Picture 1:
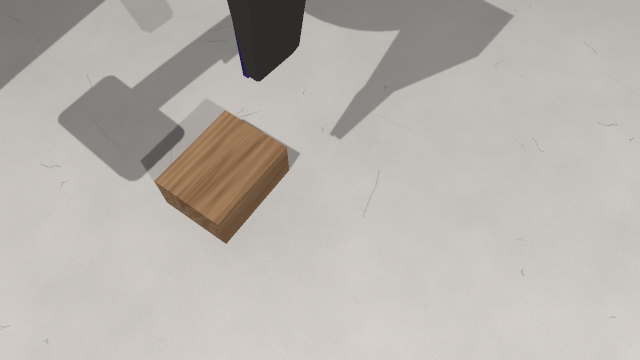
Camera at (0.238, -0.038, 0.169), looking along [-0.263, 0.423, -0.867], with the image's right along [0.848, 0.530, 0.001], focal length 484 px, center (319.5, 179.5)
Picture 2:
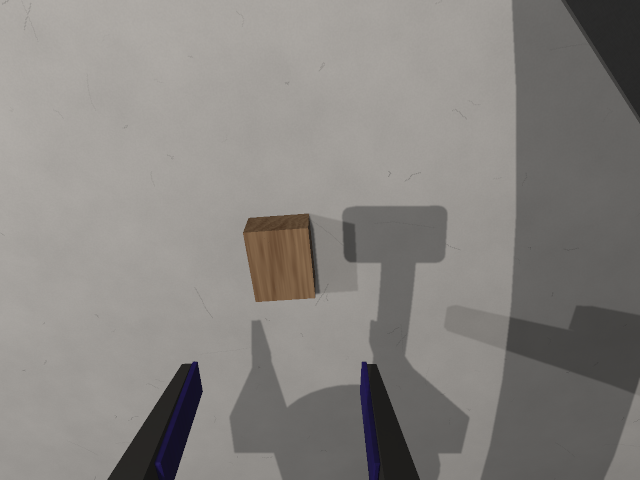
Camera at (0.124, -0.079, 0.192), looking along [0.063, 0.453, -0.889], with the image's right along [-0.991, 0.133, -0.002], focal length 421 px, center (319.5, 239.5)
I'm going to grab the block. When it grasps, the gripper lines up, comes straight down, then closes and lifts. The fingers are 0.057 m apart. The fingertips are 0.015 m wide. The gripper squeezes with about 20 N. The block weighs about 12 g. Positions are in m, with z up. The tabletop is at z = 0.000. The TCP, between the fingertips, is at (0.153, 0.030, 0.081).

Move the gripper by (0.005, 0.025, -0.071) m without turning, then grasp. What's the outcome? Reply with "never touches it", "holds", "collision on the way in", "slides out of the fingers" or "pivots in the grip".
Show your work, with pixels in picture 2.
Open fingertips: (237, 311) and (344, 312)
Their height above the table: 0.010 m
Way in: clear.
Between the pads: nothing. They close 0.004 m to the side of it.
Answer: never touches it
